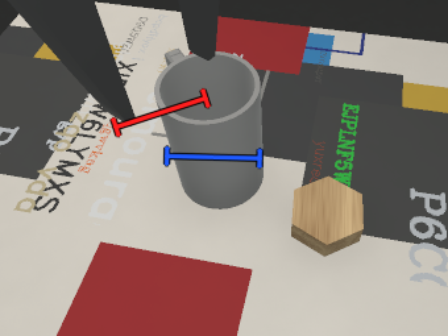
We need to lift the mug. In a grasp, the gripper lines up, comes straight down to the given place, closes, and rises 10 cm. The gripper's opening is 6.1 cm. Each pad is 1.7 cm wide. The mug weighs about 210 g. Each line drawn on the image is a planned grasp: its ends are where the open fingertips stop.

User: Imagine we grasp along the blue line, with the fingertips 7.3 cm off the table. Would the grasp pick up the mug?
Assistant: No
